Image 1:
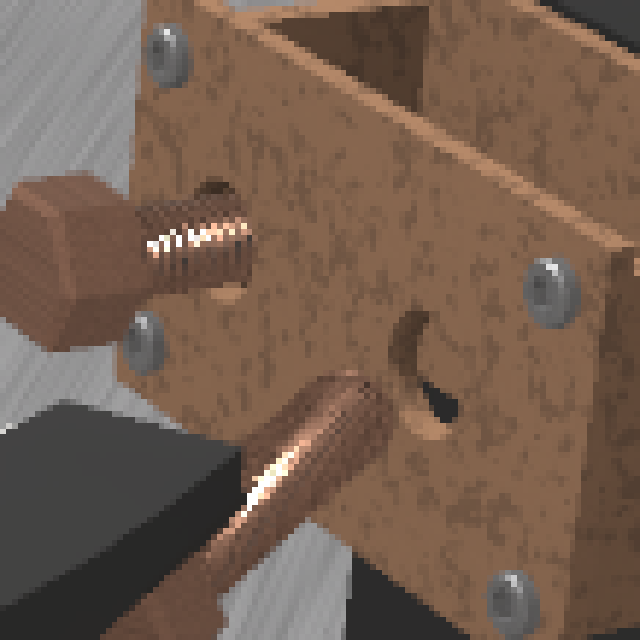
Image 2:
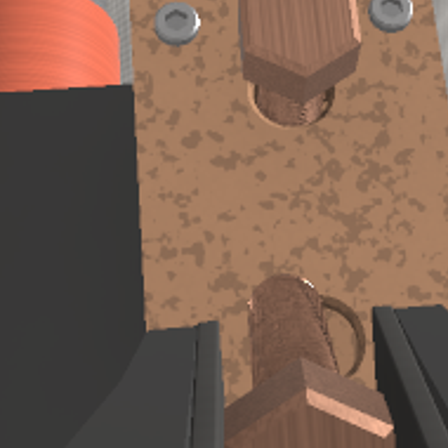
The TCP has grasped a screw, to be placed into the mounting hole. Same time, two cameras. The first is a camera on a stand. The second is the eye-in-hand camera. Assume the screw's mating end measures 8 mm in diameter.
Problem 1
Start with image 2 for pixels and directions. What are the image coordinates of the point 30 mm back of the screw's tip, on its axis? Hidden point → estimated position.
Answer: (301, 411)
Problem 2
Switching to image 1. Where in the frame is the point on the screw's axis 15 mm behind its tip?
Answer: (271, 483)
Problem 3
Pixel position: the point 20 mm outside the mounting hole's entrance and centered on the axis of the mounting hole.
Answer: (210, 411)
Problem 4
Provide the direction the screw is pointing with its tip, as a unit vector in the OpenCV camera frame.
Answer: [0.43, -0.38, 0.82]
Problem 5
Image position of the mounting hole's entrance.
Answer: (425, 375)
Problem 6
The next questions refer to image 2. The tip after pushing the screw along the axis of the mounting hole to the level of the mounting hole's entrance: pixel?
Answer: (282, 320)
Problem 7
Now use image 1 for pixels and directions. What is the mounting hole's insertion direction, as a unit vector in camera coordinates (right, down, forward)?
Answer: [0.84, -0.16, 0.52]
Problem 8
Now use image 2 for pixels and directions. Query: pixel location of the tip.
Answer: (284, 308)
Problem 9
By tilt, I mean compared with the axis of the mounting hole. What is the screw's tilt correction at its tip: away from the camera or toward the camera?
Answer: The tip needs 32° toward the camera.
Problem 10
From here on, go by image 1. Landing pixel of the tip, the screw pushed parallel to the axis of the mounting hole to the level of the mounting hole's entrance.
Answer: (401, 404)
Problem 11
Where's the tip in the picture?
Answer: (351, 413)
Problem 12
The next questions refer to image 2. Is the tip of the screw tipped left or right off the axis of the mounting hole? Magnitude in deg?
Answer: left, 7°
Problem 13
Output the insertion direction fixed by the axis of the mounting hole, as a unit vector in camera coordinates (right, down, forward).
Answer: [-0.08, 0.43, 0.90]
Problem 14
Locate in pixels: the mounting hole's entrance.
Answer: (318, 341)
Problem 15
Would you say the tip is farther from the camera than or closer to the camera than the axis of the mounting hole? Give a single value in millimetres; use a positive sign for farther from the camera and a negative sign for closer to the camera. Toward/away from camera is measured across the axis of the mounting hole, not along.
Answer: 1.5
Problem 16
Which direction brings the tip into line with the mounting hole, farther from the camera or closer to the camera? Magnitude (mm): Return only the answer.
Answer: closer, 1.5 mm
